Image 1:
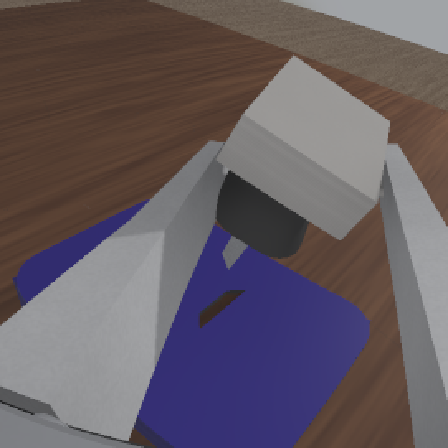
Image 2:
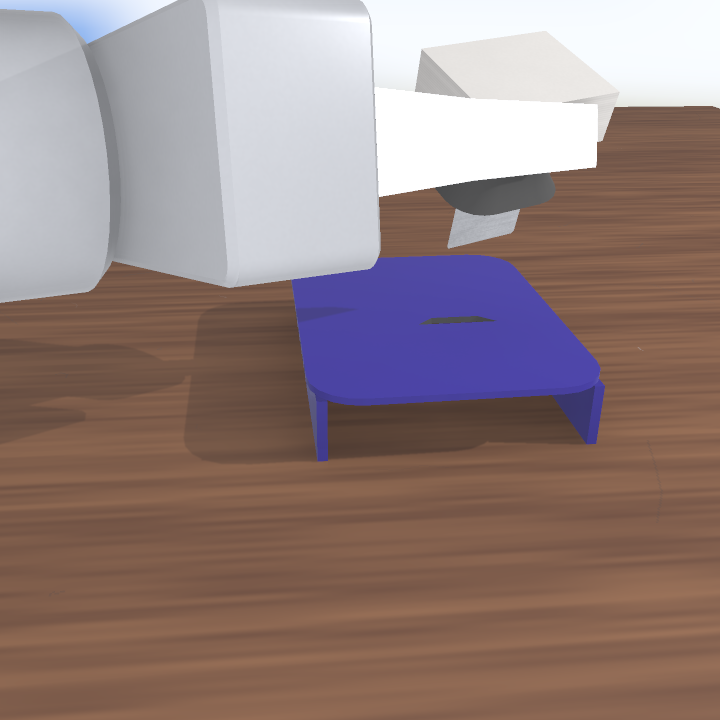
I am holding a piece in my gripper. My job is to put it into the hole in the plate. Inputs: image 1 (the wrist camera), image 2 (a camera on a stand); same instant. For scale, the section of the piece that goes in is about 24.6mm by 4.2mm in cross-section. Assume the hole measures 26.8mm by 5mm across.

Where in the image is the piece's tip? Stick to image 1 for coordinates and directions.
(235, 241)
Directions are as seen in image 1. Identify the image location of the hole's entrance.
(218, 304)
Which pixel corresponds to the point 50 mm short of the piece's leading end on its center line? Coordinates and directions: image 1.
(315, 136)
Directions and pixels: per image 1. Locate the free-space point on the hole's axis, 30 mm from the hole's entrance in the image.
(224, 244)
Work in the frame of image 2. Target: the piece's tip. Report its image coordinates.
(477, 236)
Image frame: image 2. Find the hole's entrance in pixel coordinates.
(456, 319)
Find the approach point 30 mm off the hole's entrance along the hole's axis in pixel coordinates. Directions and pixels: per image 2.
(461, 232)
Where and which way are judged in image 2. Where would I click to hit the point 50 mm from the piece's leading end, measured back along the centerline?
(513, 92)
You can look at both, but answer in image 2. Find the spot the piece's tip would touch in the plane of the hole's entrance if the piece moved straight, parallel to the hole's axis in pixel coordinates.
(471, 320)
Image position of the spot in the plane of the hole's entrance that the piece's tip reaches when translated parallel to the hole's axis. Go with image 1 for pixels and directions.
(228, 299)
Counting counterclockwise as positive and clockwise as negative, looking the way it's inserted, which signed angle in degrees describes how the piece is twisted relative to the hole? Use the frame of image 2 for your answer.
19°
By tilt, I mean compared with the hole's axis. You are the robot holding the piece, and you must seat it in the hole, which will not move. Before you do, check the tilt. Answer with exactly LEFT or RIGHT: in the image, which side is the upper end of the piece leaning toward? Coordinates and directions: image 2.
RIGHT
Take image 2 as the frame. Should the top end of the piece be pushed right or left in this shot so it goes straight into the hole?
Left.
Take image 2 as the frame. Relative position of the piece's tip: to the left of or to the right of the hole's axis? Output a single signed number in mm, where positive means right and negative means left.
5
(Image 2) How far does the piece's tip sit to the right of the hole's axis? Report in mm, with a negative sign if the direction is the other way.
5
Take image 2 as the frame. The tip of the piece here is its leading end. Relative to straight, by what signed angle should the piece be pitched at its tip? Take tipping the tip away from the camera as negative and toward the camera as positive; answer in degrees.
+21°
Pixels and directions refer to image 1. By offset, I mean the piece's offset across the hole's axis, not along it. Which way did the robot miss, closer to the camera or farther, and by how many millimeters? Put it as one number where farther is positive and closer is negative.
+3 mm
